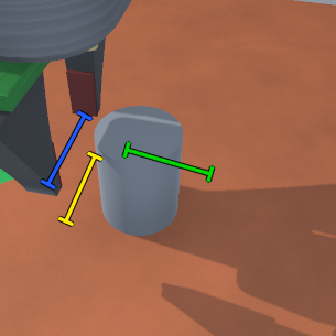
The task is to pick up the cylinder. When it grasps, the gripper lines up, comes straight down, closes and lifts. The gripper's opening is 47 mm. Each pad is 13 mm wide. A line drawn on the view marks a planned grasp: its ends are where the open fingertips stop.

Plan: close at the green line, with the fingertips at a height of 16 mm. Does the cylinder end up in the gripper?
No.
